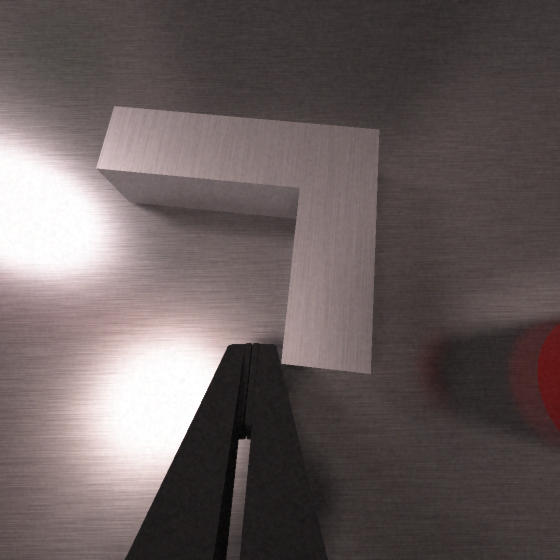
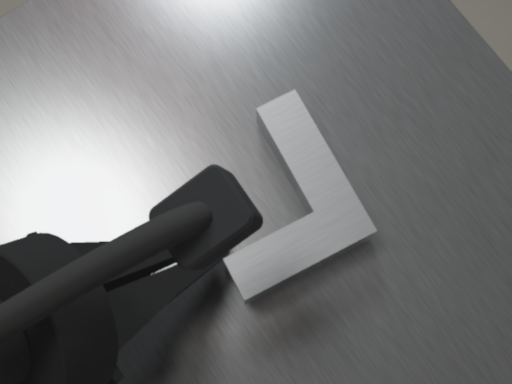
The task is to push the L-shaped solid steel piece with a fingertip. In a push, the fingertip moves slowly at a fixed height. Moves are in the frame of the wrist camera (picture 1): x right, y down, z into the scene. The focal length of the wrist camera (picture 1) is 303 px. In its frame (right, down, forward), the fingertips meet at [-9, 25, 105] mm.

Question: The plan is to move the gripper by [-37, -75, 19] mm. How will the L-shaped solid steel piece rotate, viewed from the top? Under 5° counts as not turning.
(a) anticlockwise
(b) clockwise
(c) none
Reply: b

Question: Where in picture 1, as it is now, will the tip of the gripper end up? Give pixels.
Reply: [167, 157]

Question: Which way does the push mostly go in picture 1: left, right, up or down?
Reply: up

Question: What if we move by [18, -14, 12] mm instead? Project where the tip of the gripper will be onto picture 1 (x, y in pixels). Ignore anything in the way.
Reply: [302, 307]

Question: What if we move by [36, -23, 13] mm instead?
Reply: [348, 283]
